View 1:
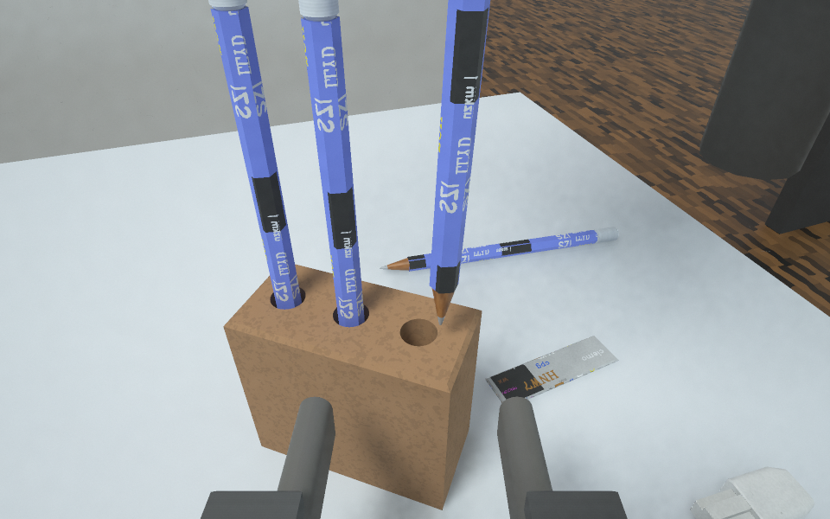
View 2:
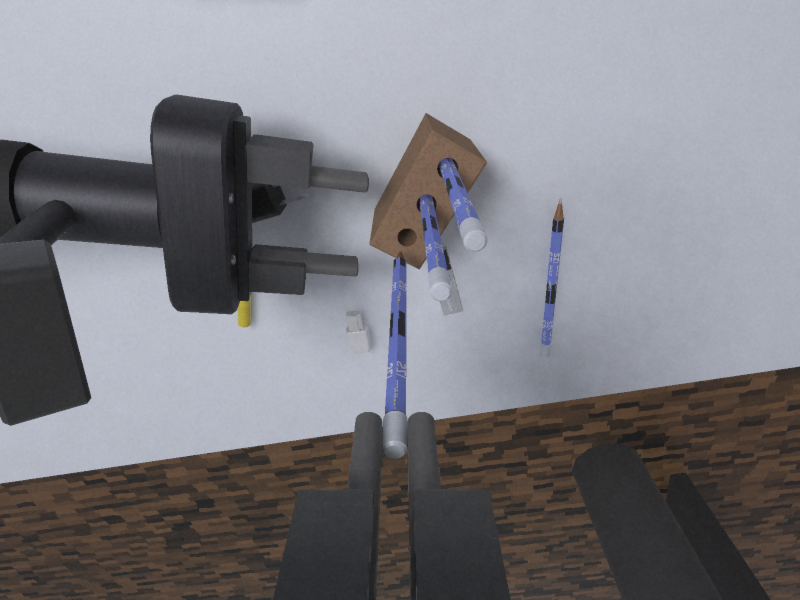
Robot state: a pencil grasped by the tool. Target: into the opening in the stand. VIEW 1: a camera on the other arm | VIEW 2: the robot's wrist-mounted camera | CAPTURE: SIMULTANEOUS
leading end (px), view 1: x=440, y=324
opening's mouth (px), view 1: x=418, y=332
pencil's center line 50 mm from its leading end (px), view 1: x=454, y=172
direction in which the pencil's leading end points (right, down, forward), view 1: [-0.04, 0.78, 0.63]
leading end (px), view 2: x=400, y=251
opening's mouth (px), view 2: x=407, y=237
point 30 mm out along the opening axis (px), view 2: x=407, y=259
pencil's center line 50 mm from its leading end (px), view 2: x=399, y=296
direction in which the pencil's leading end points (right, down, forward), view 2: [0.01, -0.53, 0.85]
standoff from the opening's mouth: 6.4 mm
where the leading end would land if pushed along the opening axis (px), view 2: x=400, y=246
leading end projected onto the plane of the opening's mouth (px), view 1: x=439, y=339
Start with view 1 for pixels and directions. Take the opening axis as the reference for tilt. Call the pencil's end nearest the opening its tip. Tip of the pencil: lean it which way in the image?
Right
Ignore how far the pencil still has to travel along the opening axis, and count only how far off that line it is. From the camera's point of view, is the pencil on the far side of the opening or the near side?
The near side
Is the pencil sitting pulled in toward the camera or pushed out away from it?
Pulled in toward the camera, 2.7 mm.
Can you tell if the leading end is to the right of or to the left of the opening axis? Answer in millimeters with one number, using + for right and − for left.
6.3
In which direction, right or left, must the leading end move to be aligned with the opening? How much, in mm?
left, 6.3 mm
